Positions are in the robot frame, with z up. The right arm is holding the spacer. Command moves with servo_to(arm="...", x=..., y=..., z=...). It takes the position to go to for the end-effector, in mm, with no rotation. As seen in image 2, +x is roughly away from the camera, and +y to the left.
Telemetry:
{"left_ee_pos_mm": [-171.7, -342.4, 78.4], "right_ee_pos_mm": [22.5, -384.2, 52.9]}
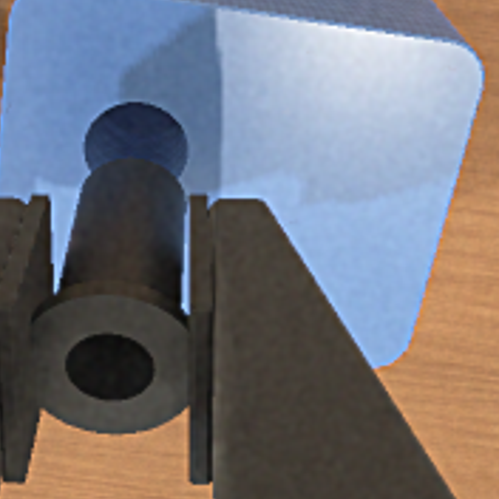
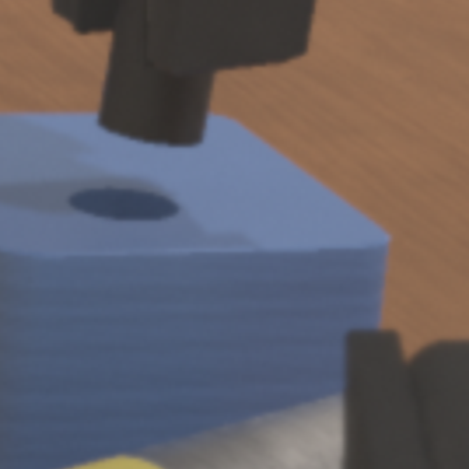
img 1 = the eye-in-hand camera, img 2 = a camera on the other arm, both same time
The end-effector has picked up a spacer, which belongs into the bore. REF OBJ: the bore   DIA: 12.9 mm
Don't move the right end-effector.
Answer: servo_to(arm="right", x=22.5, y=-384.2, z=52.9)
